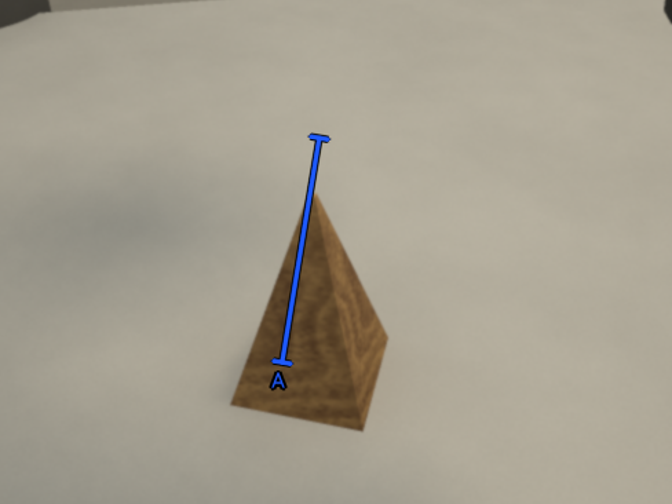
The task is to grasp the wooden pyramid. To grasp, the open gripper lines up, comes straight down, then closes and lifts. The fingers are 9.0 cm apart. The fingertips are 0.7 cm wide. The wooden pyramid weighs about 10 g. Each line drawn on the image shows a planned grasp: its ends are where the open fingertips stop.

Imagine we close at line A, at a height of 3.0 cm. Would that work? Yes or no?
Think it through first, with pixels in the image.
Open fingertips: (282, 362) and (319, 138)
Way in: clear.
The fingers overlap it by 2.0 cm from their tips.
Width at the pads: 1.4 cm
Once gripped, the pads press on it about 20° from head-on.
Weight: about 10 g
Center of mass: (313, 329), 0.3 cm horizontally from the middle of where it's gripped
The pads can hold that.
Answer: Yes
